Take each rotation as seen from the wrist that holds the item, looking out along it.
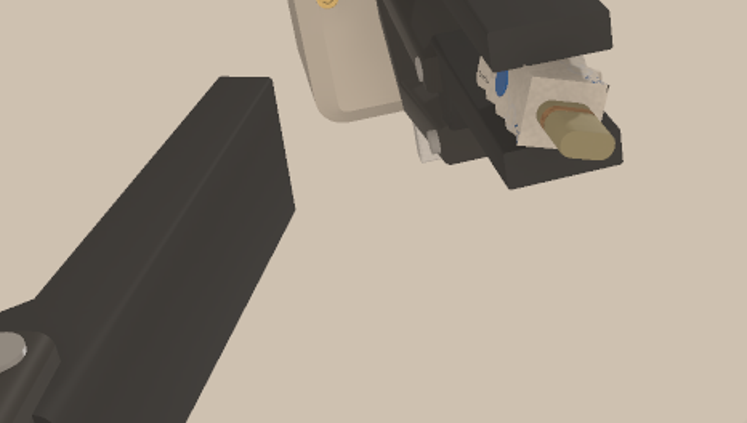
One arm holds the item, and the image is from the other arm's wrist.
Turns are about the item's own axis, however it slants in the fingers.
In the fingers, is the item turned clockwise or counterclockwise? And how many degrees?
19° counterclockwise
